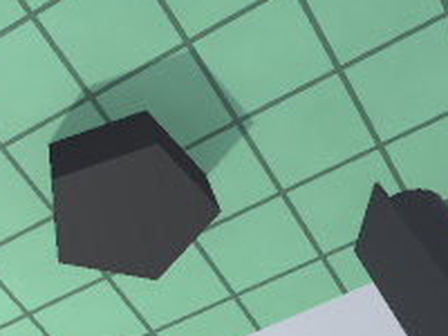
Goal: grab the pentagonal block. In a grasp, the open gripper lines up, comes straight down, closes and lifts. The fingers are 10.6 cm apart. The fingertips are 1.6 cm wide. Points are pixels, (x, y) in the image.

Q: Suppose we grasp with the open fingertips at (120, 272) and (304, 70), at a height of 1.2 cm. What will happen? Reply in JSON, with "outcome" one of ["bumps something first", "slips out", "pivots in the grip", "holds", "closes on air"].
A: {"outcome": "holds"}
